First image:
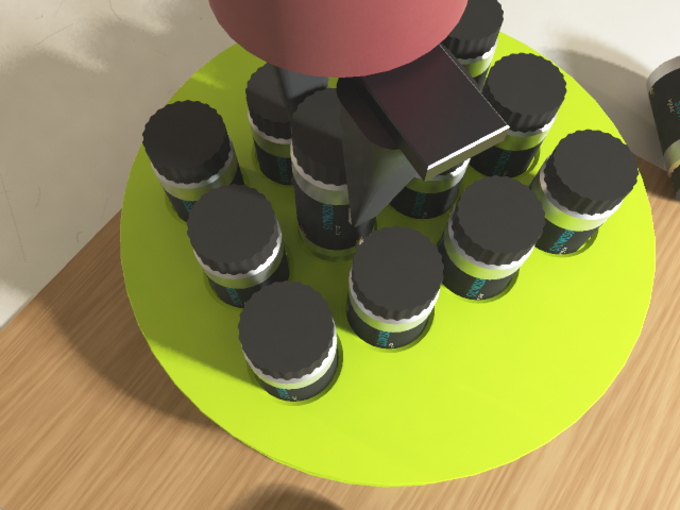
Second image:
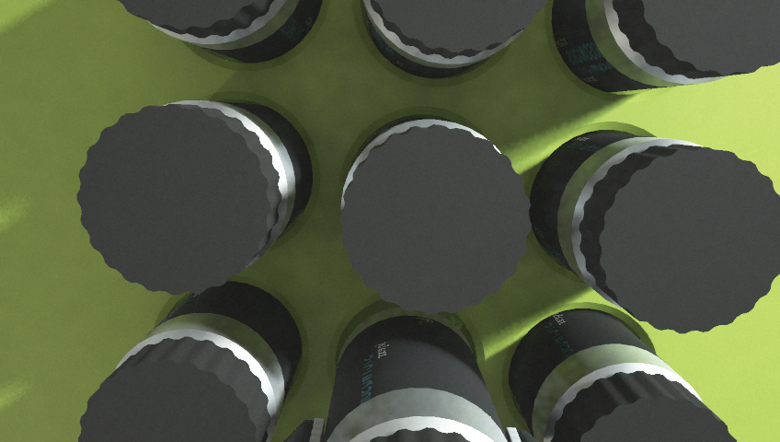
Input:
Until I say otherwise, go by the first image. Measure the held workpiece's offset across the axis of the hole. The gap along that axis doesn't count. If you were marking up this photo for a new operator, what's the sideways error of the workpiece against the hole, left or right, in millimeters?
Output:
Left, 0.6 mm

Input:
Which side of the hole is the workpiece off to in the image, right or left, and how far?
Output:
Left, 0.6 mm
